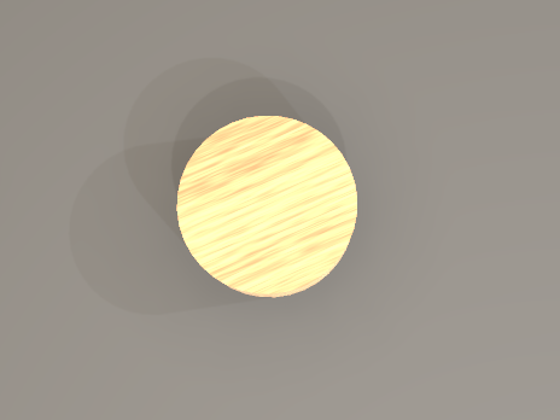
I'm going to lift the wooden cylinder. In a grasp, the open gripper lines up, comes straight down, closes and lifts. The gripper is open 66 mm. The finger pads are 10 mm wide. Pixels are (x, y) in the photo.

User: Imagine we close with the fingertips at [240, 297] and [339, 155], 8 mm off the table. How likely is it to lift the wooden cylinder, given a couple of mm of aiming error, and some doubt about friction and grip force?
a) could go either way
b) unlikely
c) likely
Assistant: a
